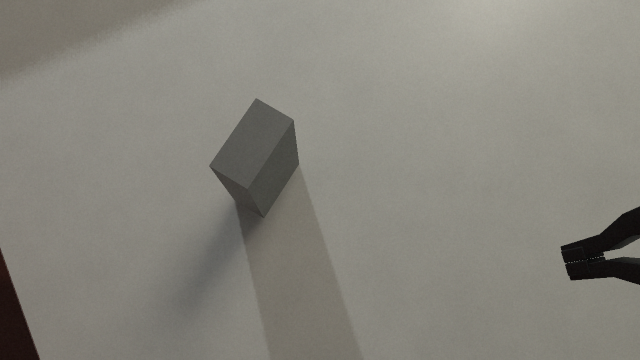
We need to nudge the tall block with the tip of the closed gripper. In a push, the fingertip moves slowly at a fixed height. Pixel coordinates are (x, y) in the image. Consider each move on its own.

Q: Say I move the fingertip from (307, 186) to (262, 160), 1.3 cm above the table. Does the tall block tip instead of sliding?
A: No

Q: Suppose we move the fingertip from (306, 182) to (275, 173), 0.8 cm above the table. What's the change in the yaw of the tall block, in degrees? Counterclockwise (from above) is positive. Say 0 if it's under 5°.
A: 35
